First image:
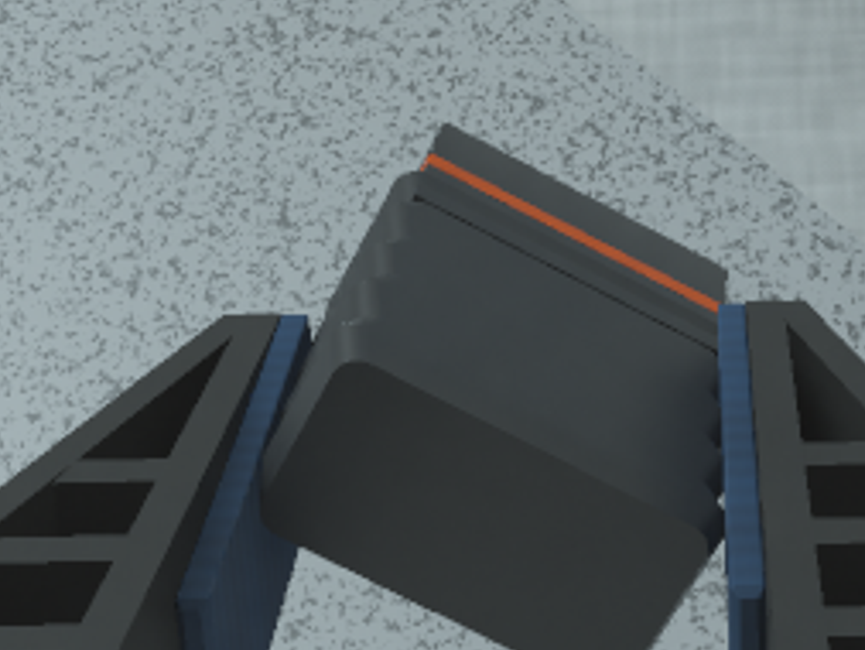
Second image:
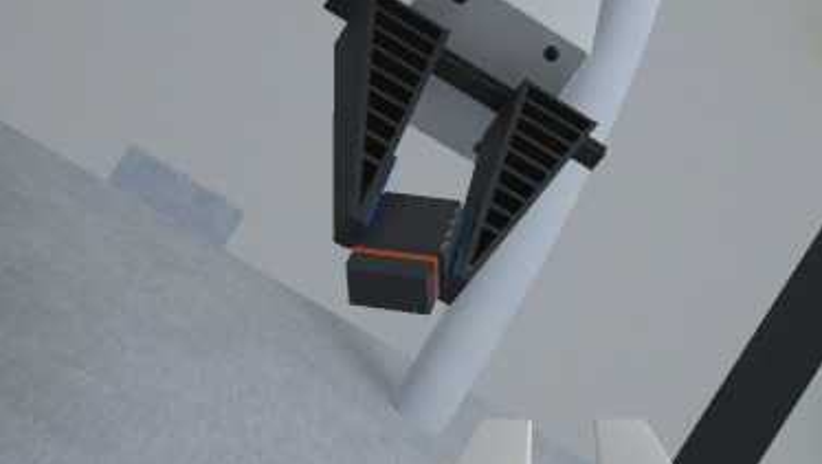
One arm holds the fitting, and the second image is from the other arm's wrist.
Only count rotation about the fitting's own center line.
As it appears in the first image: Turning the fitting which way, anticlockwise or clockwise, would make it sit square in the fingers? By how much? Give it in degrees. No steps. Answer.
anticlockwise, 30°
